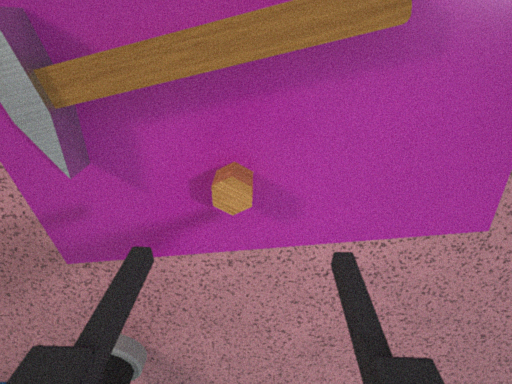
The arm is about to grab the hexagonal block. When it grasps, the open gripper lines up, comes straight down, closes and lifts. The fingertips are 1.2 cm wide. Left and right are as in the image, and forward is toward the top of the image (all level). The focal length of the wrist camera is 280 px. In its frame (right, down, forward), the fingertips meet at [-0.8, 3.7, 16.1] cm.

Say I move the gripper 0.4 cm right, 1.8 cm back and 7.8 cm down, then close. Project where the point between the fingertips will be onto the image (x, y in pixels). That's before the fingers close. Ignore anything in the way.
[253, 205]

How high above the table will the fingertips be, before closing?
1.8 cm

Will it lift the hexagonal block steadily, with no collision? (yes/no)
no
